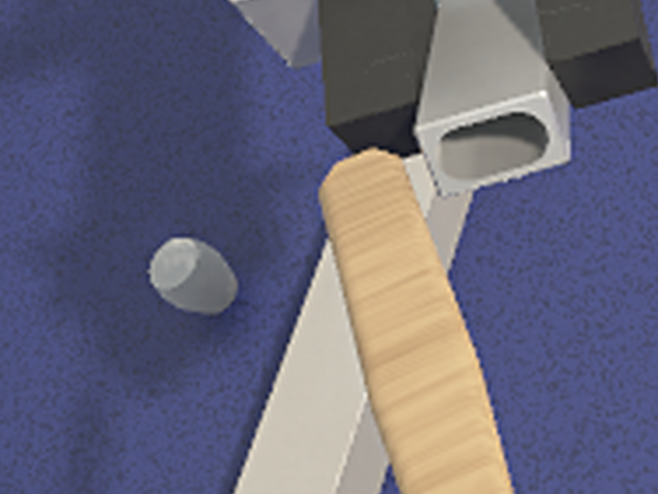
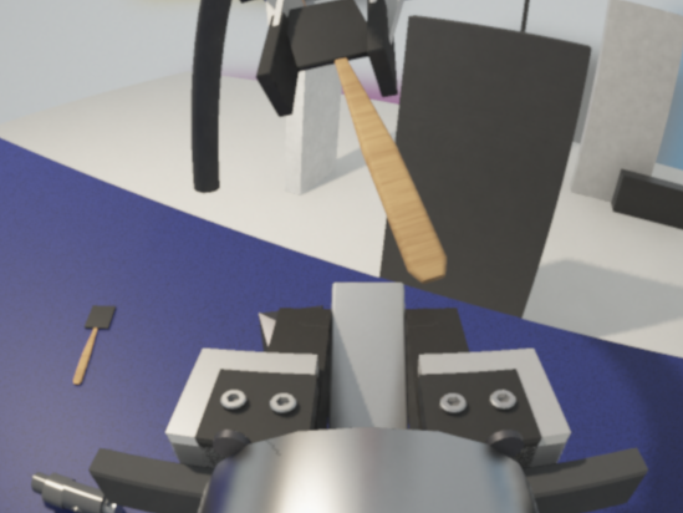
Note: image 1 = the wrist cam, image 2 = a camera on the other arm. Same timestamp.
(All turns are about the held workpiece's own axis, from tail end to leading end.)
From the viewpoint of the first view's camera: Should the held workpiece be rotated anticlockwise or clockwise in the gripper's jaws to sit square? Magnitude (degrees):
clockwise, 13 degrees

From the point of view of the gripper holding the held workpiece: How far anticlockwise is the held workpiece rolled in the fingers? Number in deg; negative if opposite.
13

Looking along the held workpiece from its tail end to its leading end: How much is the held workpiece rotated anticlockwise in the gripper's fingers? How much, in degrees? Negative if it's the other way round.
13
